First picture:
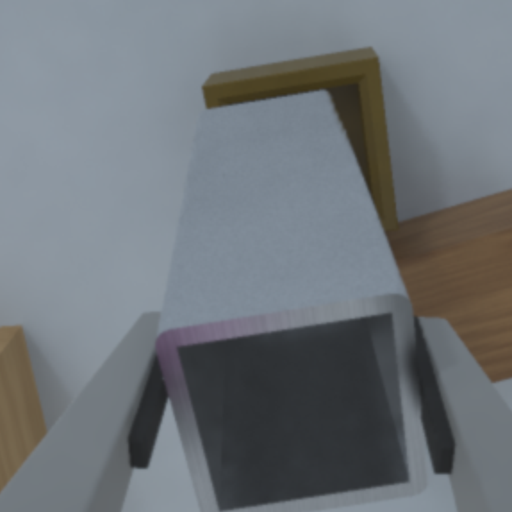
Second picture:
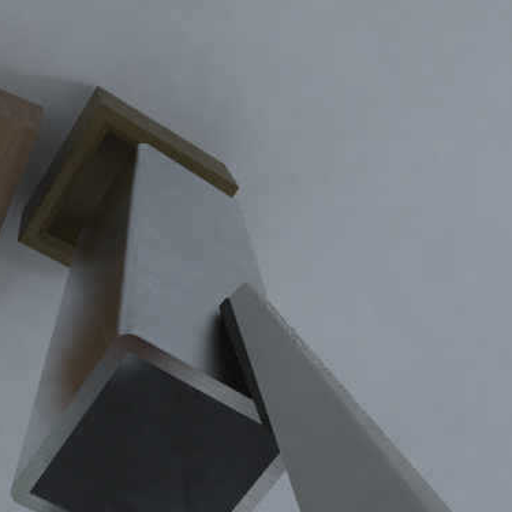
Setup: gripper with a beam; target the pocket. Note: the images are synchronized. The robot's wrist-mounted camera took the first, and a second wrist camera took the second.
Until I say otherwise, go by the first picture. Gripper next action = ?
Tilt the beam's back end 4° left and 5° up in the image, pivoting on its tip. Shift the beam 0.7 cm right and 0.3 cm down in the image. Then guide it straight in.
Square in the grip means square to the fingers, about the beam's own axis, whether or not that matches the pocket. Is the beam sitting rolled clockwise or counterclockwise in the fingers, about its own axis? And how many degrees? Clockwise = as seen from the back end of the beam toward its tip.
10° counterclockwise
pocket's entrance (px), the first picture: (303, 161)
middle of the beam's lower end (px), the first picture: (274, 166)
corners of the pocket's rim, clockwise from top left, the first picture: (227, 105), (359, 84), (375, 213), (251, 232)
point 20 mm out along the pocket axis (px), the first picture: (303, 181)
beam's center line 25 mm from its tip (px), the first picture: (278, 205)
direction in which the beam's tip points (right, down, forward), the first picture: [-0.06, -0.49, 0.87]
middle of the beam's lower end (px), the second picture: (159, 223)
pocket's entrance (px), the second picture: (129, 214)
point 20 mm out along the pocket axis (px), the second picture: (135, 241)
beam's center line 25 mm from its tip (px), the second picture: (159, 261)
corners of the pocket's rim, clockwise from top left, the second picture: (108, 132), (212, 194), (149, 289), (45, 234)
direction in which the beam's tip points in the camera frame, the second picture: [-0.08, -0.40, 0.91]
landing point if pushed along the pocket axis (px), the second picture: (153, 202)
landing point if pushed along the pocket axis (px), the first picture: (276, 150)
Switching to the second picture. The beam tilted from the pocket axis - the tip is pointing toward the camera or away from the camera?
away
